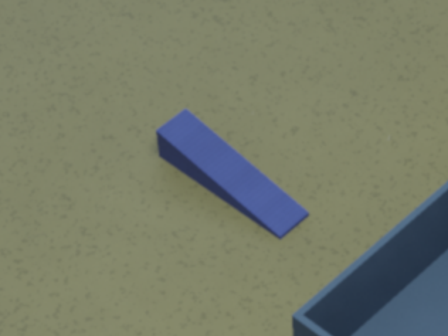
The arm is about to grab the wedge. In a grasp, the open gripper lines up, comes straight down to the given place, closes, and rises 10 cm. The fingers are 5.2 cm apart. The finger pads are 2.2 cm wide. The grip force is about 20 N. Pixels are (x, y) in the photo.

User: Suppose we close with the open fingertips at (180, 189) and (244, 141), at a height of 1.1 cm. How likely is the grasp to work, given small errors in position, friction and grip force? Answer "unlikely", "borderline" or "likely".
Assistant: likely
